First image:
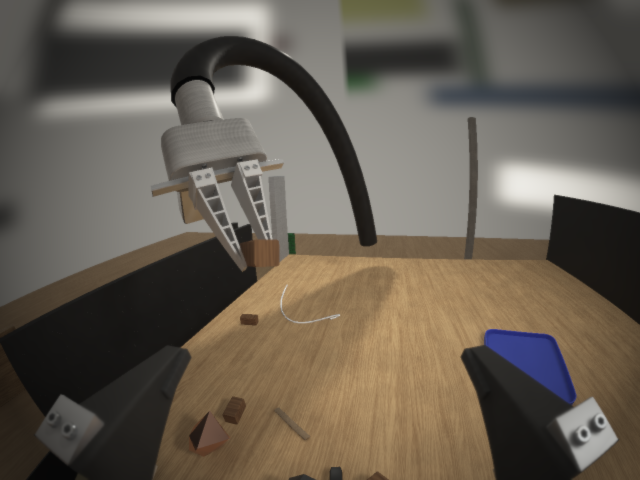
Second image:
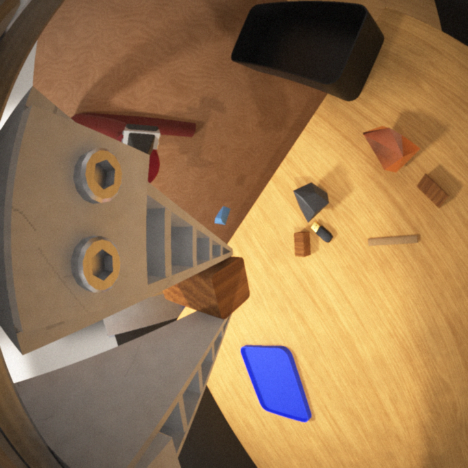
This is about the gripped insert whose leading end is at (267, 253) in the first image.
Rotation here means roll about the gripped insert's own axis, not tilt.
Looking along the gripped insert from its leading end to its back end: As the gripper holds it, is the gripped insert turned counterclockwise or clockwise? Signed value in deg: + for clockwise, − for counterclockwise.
18

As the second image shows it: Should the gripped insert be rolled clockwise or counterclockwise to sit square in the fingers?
clockwise

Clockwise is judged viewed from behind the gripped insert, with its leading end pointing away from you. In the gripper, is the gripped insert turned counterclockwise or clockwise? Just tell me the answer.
counterclockwise

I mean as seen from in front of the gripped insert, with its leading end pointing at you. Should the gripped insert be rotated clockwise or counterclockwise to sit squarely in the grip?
counterclockwise
